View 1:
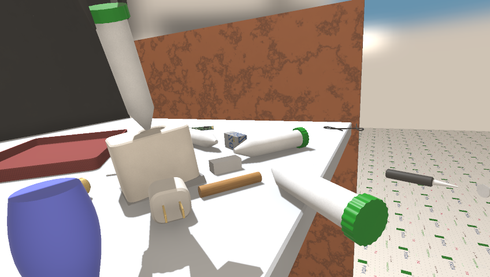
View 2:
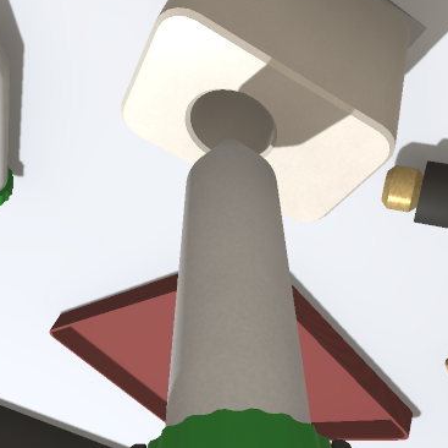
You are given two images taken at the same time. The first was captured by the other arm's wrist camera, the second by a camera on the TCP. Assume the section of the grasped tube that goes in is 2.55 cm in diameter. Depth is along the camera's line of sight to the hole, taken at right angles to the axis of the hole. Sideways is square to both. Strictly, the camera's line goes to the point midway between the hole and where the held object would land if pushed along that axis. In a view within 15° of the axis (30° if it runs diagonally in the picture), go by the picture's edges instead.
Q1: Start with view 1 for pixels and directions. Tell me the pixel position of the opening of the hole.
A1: (152, 129)
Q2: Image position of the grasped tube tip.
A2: (147, 128)
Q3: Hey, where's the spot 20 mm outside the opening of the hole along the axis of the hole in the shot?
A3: (147, 111)
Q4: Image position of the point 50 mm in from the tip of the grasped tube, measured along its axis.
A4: (132, 85)
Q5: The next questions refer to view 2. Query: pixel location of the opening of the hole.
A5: (230, 128)
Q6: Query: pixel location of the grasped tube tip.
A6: (230, 147)
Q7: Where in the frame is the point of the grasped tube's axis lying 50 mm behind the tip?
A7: (233, 248)
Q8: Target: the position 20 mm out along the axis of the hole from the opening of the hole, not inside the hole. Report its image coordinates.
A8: (212, 175)
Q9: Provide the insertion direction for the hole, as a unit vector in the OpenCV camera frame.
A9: [0.26, -0.79, 0.55]
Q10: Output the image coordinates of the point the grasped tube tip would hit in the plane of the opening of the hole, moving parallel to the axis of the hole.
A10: (231, 144)
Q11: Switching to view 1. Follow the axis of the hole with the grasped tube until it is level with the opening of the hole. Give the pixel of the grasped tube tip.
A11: (147, 129)
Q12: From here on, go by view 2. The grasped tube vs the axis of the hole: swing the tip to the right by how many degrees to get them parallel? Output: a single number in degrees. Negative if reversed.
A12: 10
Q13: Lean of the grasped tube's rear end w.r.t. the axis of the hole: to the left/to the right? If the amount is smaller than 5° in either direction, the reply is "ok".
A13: right
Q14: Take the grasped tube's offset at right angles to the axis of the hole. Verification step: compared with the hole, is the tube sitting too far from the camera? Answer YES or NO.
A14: YES
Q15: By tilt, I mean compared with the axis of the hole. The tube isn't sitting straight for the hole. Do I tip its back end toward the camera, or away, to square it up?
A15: Away
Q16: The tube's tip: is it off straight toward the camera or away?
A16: Away, by 18°.
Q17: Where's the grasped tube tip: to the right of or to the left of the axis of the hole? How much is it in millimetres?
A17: right, 2.0 mm
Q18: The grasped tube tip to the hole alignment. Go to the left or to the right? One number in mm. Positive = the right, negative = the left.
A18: -2.0
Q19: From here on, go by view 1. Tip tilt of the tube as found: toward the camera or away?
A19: As found, the tip is tilted 21° away from the camera.
